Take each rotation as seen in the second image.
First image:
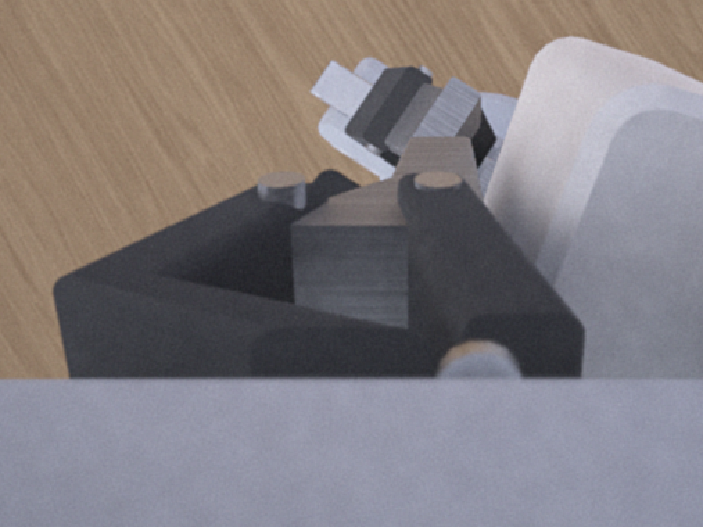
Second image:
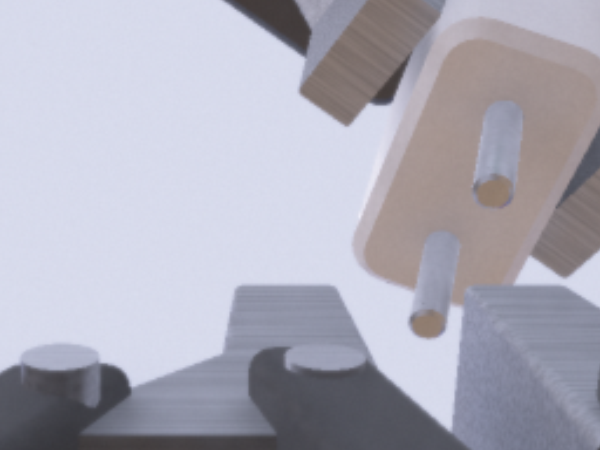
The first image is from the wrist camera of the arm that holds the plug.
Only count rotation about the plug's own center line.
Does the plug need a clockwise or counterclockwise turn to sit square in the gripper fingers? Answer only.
clockwise
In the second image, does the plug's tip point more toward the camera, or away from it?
toward
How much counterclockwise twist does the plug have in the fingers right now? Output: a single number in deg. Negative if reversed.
17
